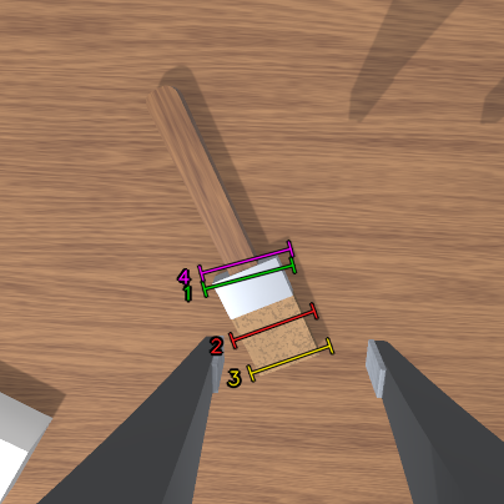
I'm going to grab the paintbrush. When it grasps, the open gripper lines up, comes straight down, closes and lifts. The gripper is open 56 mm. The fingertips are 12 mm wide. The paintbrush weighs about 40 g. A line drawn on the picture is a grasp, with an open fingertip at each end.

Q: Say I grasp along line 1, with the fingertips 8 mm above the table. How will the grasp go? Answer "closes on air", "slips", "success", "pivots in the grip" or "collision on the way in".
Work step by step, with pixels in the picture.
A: Open fingertips: [204, 289] and [292, 265]
Way in: clear.
The fingers overlap it by 5 mm from their tips.
Width at the pads: 42 mm
Once gripped, the pads press on it head-on.
Weight: about 40 g
Center of mass: [243, 264], 7 mm horizontally from the middle of where it's gripped
The pads can hold that.
Answer: success
